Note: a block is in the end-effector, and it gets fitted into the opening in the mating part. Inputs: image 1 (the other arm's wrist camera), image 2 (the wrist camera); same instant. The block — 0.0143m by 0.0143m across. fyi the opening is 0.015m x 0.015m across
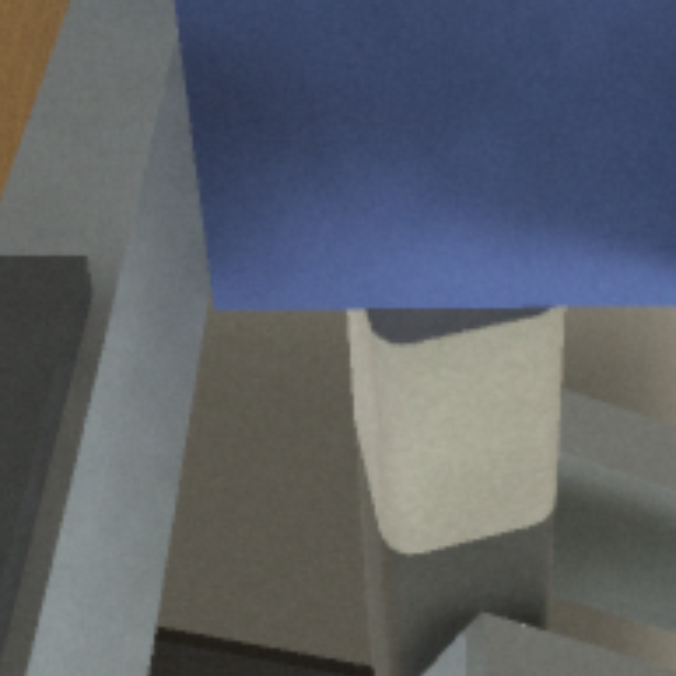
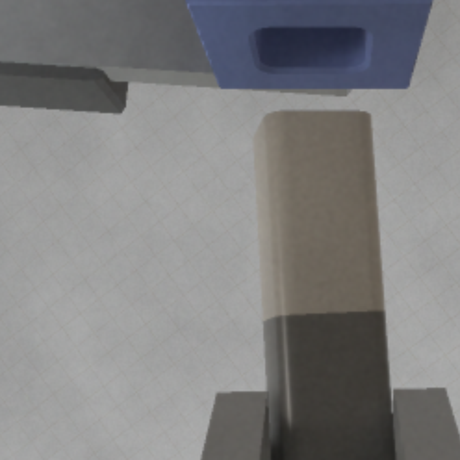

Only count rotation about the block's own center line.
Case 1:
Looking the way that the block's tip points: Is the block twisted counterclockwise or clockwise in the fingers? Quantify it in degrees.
Clockwise, 13.8°

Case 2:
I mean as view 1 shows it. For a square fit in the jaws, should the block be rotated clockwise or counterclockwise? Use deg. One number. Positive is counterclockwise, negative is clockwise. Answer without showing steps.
-13.8
